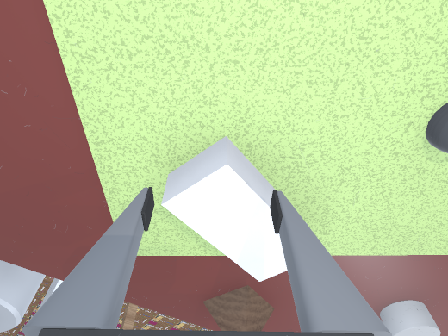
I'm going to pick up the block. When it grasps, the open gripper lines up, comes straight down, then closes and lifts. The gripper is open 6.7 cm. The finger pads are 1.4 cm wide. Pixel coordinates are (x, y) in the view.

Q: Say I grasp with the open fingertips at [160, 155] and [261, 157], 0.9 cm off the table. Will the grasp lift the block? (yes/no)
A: no
